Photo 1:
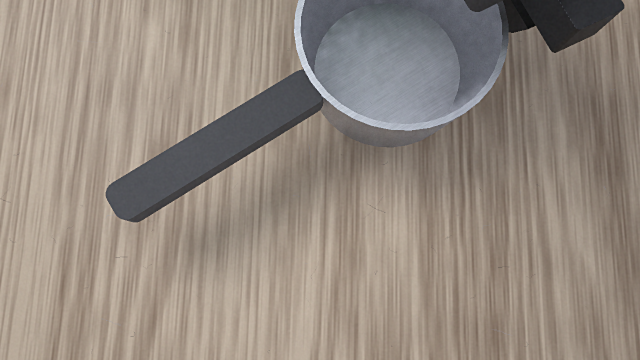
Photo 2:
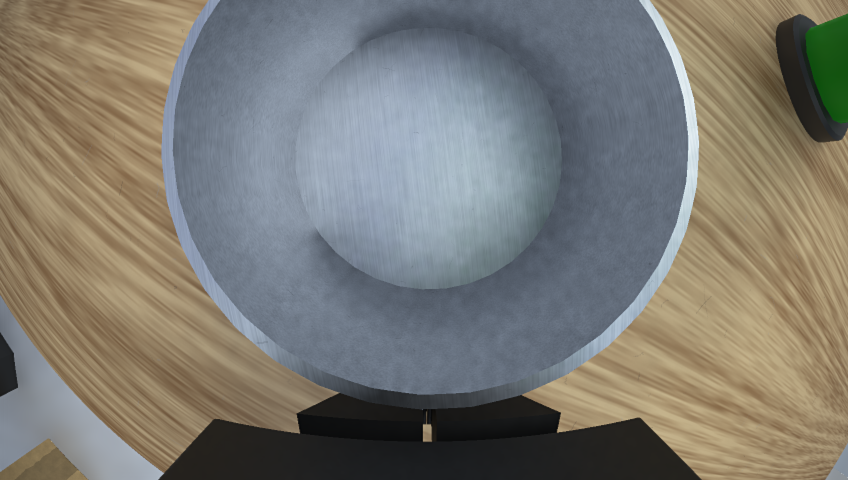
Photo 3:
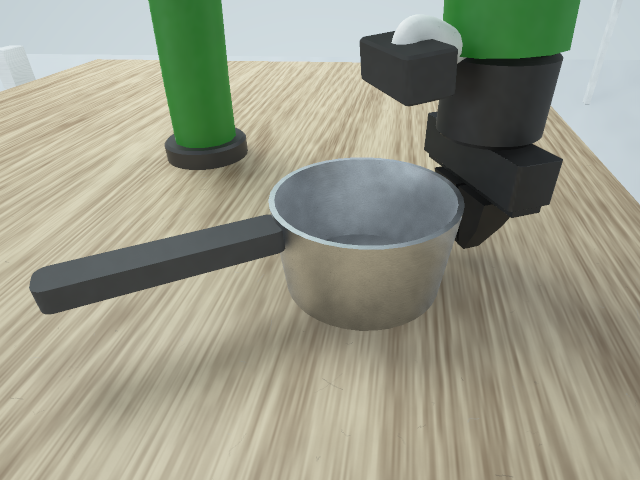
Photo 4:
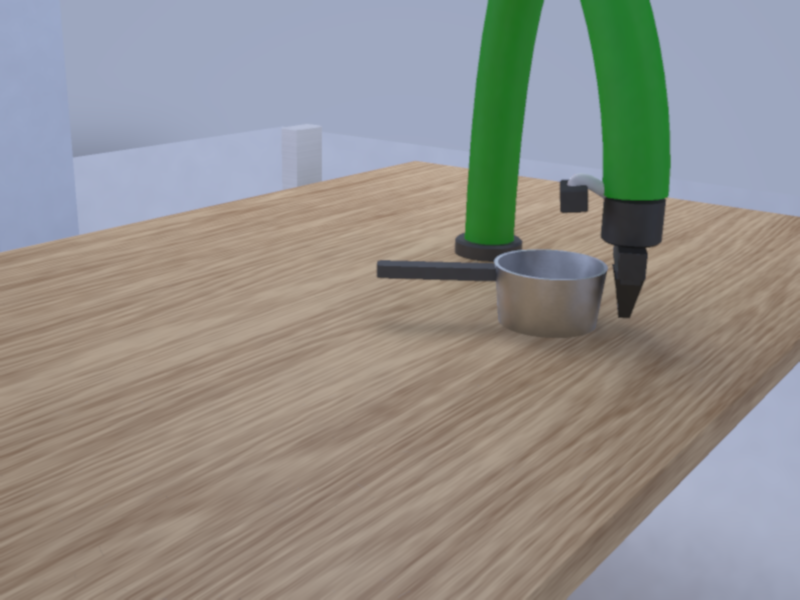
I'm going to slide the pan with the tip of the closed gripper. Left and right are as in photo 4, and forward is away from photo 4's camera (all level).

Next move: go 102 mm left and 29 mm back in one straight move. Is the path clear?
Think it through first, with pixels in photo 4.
Path of the gripper's tip: (623, 316) to (530, 324)
Height above the table: 11 mm to 11 mm
After 7 mm, a finger hits the pan at (606, 268).
Answer: No.
